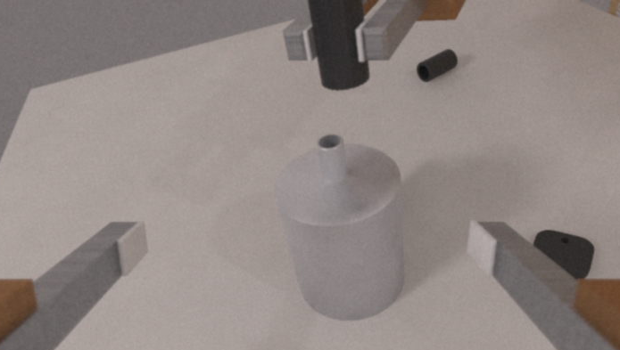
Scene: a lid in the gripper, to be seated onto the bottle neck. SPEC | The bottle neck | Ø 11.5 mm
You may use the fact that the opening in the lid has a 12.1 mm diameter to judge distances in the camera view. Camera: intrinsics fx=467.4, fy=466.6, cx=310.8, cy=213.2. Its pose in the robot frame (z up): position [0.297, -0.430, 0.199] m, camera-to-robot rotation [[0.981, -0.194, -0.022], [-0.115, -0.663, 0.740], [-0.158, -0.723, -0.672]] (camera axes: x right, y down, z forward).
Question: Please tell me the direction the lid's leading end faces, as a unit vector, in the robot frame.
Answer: [0.00, -0.06, -1.00]
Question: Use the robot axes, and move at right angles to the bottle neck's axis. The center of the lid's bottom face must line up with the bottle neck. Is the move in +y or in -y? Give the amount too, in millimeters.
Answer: 11.5 mm +y
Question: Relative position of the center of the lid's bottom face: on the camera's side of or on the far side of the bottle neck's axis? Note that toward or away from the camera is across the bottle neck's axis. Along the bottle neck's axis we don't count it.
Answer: camera's side
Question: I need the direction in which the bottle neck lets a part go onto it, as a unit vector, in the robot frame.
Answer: [0.00, 0.00, -1.00]
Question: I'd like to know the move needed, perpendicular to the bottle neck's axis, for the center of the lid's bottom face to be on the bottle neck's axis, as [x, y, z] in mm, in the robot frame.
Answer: [-8.3, 11.5, 0.0]
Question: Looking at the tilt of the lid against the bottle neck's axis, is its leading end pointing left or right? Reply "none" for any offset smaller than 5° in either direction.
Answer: none
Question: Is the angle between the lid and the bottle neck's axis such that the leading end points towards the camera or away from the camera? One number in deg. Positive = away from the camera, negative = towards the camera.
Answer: -4
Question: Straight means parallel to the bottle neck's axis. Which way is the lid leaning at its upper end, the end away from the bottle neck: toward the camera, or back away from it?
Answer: Back away from it
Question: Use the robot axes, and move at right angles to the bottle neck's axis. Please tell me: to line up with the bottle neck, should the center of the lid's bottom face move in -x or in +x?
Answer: -x
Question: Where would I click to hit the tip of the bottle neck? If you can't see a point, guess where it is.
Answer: (329, 141)
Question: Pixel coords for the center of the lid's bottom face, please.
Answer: (345, 79)
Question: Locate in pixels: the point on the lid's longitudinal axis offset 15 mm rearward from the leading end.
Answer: (339, 36)
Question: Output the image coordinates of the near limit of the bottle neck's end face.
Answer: (330, 149)
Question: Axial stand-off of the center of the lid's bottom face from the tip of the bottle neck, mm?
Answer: 32.0 mm
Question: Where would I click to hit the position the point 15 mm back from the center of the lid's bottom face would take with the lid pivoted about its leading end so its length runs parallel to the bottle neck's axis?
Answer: (340, 37)
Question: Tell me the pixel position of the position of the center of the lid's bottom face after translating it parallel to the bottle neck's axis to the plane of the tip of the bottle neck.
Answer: (354, 153)
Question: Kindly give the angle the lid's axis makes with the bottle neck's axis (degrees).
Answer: 4
